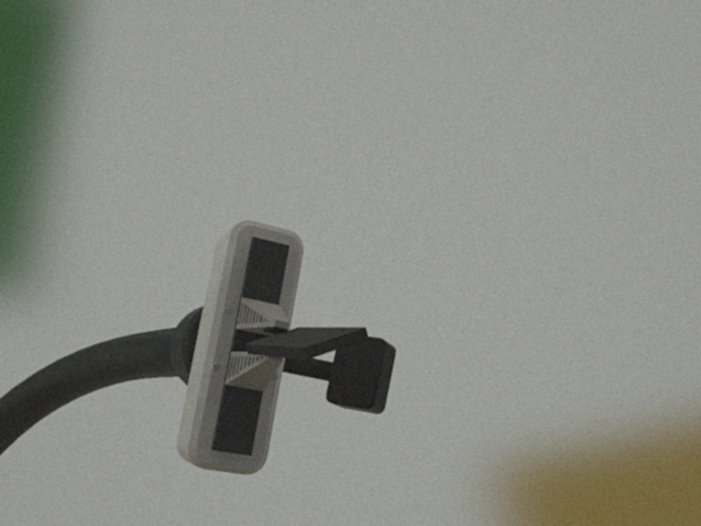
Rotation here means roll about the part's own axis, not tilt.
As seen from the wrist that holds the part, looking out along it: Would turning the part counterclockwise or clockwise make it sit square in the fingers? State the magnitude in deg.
counterclockwise, 28°
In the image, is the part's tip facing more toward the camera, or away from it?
toward
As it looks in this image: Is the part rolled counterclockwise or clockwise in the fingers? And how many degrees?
counterclockwise, 28°
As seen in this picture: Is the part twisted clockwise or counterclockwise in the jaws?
counterclockwise
